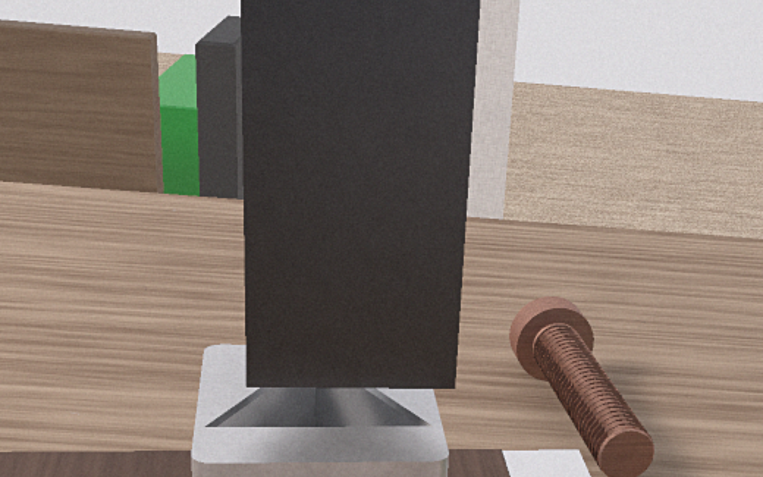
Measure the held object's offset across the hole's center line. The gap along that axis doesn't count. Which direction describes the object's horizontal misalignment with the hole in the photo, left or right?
Right

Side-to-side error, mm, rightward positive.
5 mm

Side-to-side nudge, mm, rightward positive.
-5 mm
